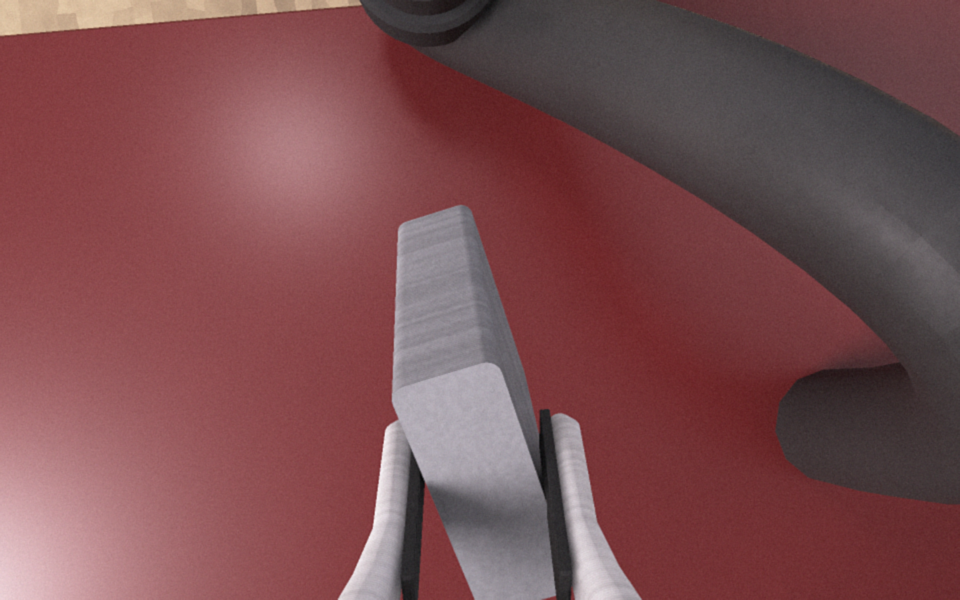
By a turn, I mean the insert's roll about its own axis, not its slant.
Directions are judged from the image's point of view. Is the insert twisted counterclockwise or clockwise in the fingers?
Counterclockwise
